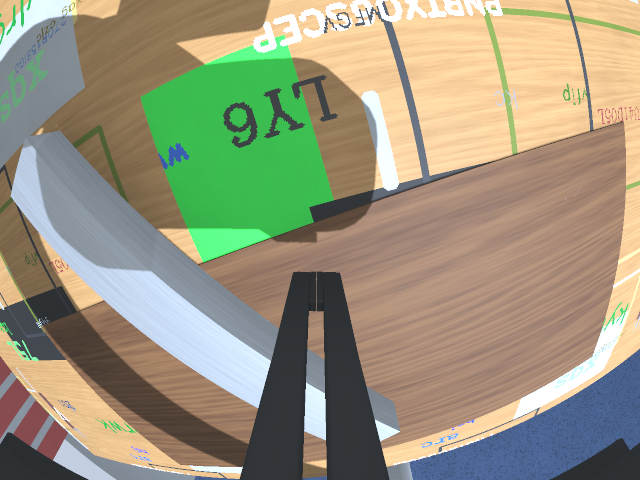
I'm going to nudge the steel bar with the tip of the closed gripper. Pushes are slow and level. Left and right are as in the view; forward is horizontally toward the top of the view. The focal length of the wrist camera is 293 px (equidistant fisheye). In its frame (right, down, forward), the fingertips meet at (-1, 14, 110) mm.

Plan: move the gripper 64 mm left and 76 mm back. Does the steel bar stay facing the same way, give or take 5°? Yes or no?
No
